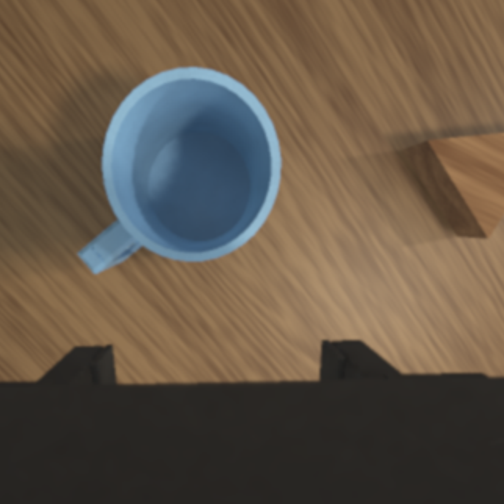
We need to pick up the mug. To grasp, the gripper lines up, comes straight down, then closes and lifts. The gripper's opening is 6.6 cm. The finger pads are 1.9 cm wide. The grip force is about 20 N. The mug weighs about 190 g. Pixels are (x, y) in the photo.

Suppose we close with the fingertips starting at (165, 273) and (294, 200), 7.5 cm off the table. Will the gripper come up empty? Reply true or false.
true
